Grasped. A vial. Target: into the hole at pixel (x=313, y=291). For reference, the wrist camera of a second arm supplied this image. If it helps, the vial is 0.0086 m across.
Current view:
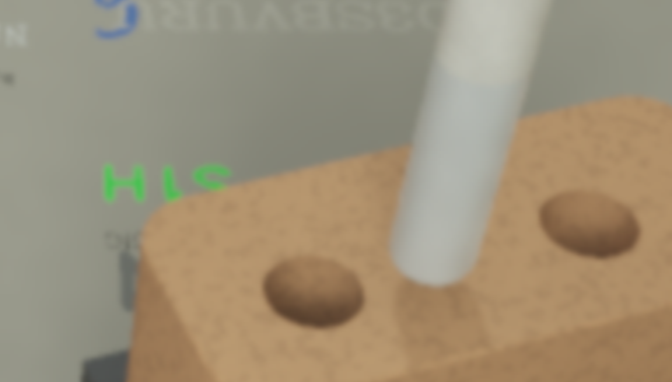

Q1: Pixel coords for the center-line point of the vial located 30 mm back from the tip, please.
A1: (494, 19)

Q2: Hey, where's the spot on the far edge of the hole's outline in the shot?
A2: (322, 257)

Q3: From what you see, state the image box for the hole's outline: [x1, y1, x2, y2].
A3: [262, 255, 364, 328]

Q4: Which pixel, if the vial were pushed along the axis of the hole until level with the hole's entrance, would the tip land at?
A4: (426, 271)

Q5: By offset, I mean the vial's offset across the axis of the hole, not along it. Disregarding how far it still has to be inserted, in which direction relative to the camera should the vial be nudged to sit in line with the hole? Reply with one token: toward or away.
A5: toward

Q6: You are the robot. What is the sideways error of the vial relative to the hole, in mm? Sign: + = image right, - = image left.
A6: +10.3 mm

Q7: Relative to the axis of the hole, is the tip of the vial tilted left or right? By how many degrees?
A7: 0.0 degrees

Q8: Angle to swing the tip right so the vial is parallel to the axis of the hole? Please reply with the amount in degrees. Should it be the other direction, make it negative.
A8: 0.0
